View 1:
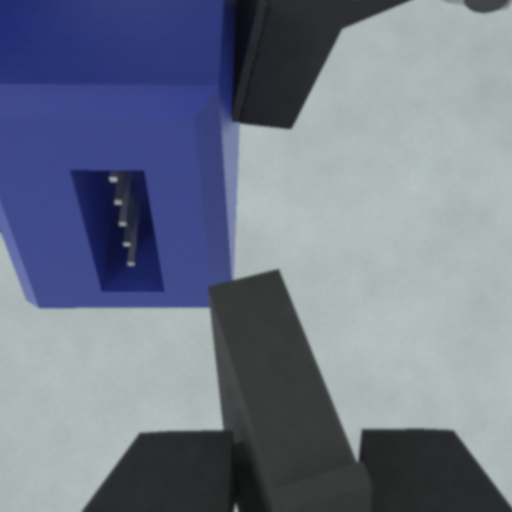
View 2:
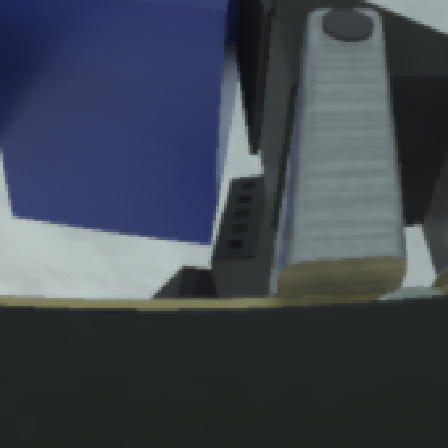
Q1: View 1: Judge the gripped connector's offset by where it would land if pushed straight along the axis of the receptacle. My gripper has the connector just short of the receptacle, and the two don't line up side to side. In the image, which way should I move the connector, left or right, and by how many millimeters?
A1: Left, 13.7 mm

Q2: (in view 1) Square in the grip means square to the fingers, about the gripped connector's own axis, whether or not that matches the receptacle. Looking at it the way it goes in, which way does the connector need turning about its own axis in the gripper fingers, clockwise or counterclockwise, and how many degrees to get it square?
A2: 2° clockwise

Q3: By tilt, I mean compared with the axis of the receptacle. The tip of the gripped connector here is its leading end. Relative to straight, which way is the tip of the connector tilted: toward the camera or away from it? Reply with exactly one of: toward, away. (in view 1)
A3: away

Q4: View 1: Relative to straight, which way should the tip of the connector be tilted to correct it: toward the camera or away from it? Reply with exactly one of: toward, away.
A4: toward

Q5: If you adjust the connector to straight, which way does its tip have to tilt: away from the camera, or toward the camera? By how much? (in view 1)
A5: Toward the camera, 16 degrees

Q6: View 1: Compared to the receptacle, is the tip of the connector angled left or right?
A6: Left.

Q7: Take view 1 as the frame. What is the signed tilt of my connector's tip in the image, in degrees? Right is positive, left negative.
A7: -15°

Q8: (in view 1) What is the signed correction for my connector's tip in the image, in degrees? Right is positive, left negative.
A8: 15°

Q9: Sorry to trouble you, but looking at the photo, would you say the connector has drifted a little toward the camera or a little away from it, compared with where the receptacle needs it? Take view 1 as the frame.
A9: toward

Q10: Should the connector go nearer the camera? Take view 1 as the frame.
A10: No

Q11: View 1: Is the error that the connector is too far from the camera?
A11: No
